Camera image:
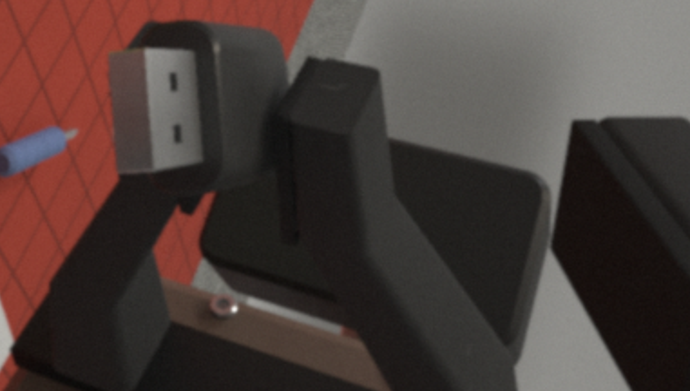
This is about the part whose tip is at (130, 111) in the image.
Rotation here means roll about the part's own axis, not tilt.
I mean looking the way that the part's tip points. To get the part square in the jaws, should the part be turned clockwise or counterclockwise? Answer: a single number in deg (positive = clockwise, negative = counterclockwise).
-17
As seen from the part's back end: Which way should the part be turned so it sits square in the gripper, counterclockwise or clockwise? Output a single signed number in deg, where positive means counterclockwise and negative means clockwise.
17
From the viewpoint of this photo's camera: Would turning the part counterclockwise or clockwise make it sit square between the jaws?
clockwise
